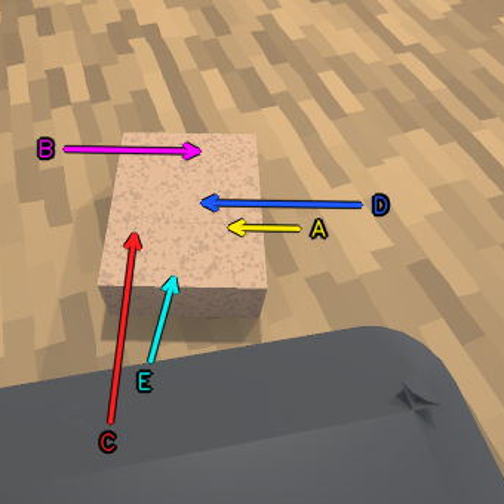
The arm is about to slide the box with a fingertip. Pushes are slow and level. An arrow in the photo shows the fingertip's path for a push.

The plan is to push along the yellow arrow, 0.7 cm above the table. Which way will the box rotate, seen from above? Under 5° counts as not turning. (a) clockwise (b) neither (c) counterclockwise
b
